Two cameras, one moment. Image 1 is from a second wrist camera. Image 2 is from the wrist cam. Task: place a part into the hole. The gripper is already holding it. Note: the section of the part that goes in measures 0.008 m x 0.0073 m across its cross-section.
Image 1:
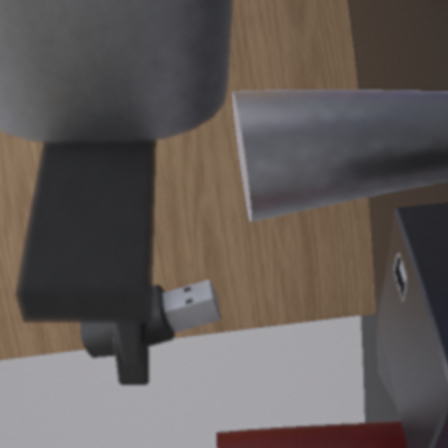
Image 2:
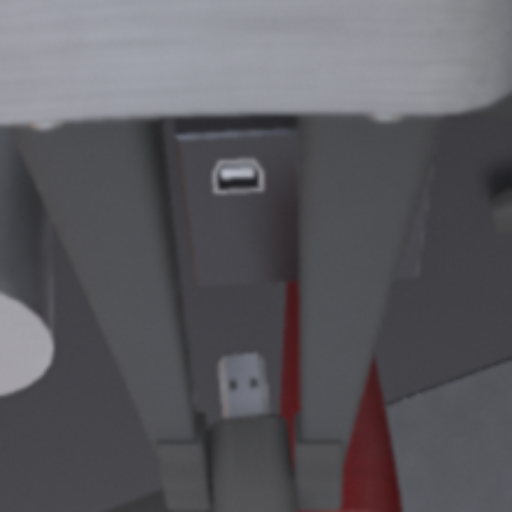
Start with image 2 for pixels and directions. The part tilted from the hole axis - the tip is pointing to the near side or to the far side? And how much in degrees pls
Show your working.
If it were straight, the part would be seen about 56° from end-on
It's seen about 65° from end-on
Its back end leans 65 - 56 = 9° to the far side, so its tip points to the near side
Answer: 9 deg to the near side
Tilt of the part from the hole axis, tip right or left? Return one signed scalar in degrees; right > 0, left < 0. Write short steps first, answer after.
Tip at (241,362)
20 mm back along its center line: (252,471)
If it were straight, that would be at (243,464)
The difference has a component of 8.6 px right
At about 6.07 px/mm, that's 8.6 / 6.07 = 1.4 mm
Its back end leans asin(1.4 / 20) = 4° that way, so its tip points left
Answer: -4
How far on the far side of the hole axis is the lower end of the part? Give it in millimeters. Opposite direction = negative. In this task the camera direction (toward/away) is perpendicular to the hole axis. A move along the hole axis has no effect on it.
0.1
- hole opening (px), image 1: (400,275)
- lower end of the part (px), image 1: (215,297)
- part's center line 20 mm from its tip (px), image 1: (136,320)
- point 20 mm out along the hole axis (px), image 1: (319,285)
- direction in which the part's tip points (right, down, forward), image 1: [0.94, -0.26, -0.21]
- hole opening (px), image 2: (237,176)
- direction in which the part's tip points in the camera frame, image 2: [-0.11, -0.96, 0.27]
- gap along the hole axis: 44.6 mm
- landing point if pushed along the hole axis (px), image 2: (237,176)
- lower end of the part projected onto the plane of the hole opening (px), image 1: (400,275)
